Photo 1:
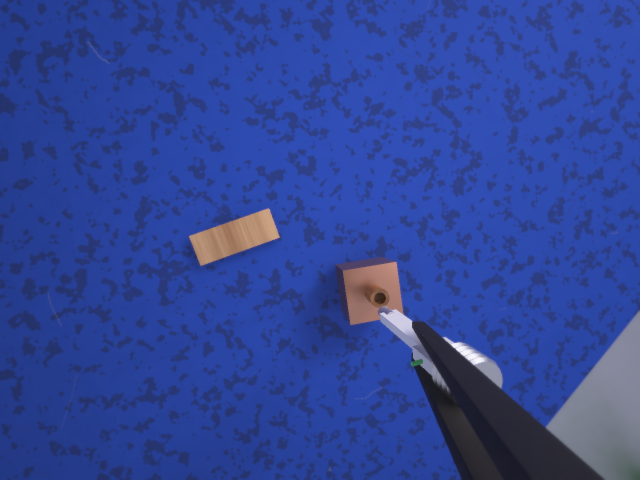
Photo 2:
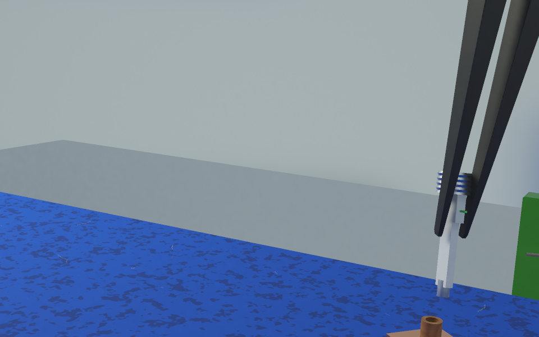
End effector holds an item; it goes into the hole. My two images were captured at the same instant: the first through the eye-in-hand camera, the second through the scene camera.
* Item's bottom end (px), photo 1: (383, 311)
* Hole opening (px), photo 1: (380, 298)
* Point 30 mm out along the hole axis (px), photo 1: (402, 315)
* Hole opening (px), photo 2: (432, 319)
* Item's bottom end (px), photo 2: (442, 296)
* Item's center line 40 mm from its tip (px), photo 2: (451, 212)
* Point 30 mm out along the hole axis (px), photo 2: (437, 259)
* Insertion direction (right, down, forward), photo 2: [-0.05, 0.98, 0.19]
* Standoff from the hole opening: 12.5 mm
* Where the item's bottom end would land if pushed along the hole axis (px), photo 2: (440, 321)
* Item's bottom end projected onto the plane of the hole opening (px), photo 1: (375, 304)
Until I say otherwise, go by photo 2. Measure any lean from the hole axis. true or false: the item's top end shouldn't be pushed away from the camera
true
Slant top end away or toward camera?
toward
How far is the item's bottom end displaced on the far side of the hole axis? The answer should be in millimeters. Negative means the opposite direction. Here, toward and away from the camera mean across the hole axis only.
-0.6
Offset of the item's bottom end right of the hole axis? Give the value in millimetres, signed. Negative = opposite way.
3.9
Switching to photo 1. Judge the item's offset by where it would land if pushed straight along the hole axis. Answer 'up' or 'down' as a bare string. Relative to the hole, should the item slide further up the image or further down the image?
up
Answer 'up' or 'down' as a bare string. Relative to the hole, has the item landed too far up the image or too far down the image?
down
